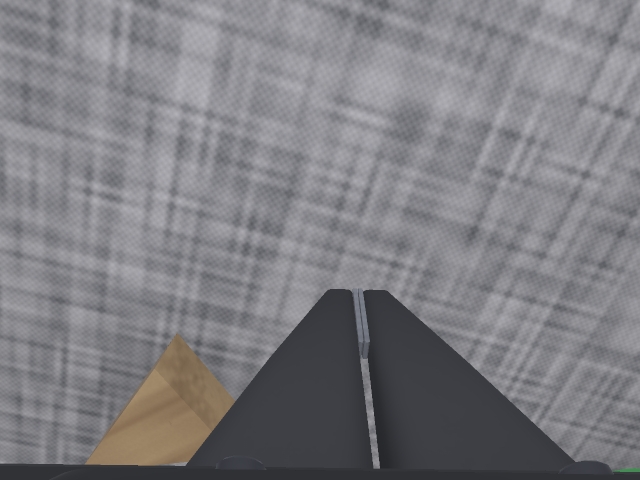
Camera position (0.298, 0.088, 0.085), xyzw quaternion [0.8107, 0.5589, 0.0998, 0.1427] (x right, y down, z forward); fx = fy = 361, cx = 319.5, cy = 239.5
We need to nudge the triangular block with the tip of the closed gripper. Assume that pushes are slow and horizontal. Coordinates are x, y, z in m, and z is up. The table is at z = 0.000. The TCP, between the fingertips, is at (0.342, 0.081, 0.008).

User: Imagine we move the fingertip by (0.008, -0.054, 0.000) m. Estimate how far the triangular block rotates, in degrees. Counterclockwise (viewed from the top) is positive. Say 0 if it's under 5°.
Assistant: 35

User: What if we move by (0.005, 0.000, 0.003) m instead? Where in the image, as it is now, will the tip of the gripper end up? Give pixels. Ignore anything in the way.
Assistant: (364, 319)

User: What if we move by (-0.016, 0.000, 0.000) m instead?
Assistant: (333, 236)

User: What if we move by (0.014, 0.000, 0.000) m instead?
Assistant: (374, 342)

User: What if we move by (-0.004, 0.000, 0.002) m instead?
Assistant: (352, 287)
